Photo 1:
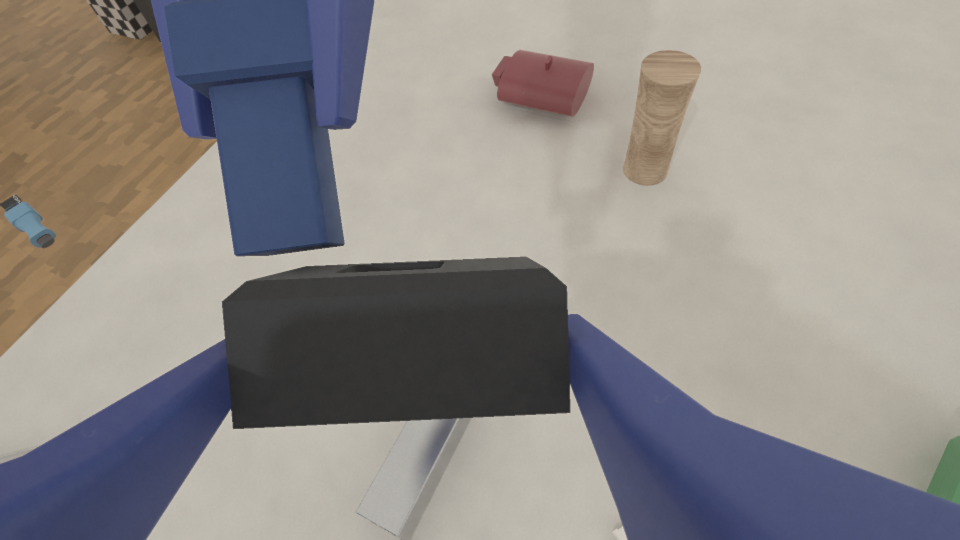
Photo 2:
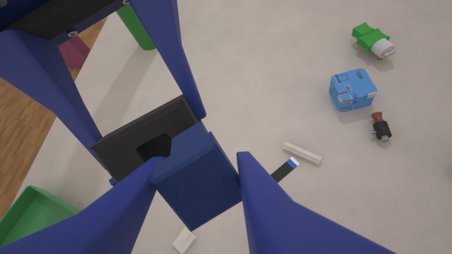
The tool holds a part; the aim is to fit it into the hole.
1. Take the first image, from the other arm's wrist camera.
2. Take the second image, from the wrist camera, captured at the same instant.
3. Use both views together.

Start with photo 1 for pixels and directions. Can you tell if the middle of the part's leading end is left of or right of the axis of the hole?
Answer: Left
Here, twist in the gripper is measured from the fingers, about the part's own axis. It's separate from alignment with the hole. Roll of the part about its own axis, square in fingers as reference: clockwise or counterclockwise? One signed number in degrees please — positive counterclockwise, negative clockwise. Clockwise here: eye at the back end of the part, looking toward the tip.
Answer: 26
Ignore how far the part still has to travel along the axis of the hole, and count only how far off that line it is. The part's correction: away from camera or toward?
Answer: Toward the camera.
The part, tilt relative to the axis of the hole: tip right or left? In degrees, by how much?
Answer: Right, 4°
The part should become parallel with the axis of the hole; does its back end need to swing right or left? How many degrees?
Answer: Right, 4°
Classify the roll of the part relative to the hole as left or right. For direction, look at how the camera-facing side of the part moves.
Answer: Right
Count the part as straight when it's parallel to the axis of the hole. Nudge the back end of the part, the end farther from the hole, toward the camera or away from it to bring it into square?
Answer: Toward the camera
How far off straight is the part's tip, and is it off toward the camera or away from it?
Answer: 4°, toward the camera
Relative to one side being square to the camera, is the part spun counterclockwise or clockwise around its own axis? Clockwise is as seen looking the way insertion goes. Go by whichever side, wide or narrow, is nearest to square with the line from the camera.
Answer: Clockwise
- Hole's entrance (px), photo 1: (393, 266)
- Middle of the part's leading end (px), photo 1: (294, 250)
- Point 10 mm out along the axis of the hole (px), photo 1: (390, 204)
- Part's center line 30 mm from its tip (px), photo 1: (266, 65)
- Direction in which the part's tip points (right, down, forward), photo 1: [0.13, 0.99, 0.04]
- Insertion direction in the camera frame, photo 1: [0.04, 1.00, 0.09]
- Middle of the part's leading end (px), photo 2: (195, 143)
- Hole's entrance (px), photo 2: (160, 155)
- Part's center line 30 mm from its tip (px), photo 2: (200, 179)
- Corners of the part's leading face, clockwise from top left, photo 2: (170, 138), (200, 120), (218, 147), (189, 165)
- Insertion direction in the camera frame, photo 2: [-0.07, -0.28, 0.96]
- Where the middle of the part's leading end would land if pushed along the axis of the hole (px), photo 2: (195, 140)
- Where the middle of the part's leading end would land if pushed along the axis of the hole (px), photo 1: (295, 270)
